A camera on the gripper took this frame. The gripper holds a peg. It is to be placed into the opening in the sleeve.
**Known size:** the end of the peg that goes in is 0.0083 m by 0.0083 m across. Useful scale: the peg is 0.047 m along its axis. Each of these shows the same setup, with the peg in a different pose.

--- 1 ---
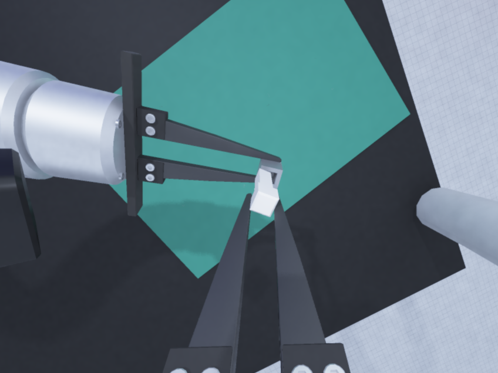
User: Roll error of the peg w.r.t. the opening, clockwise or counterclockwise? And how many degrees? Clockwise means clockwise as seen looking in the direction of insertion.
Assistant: 9 degrees clockwise
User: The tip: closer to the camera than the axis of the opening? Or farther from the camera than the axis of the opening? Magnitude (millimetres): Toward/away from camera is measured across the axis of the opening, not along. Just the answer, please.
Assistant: 4.0 mm closer
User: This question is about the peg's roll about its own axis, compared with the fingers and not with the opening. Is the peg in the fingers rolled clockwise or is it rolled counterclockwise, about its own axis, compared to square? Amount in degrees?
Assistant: 24 degrees clockwise
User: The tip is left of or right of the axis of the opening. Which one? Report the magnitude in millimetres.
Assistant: 4.7 mm left
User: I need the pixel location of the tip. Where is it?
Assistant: [262, 175]
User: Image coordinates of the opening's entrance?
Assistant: [269, 177]
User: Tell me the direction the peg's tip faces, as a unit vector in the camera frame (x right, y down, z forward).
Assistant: [-0.06, -0.42, 0.91]

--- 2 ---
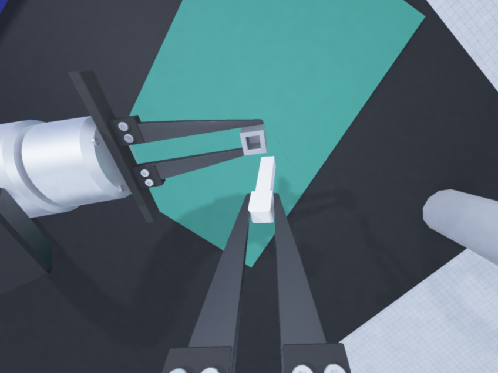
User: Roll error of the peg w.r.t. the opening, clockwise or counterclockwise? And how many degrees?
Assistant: 1 degree counterclockwise
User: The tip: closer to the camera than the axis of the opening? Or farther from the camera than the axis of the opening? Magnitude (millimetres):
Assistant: 7.9 mm farther
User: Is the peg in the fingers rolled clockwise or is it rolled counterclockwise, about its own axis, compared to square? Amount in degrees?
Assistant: 8 degrees counterclockwise
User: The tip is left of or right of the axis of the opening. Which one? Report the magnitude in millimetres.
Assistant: 11.5 mm right
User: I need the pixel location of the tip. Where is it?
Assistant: [268, 161]
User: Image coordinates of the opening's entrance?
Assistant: [253, 143]
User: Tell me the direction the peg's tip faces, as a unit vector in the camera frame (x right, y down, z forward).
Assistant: [0.07, -0.74, 0.67]
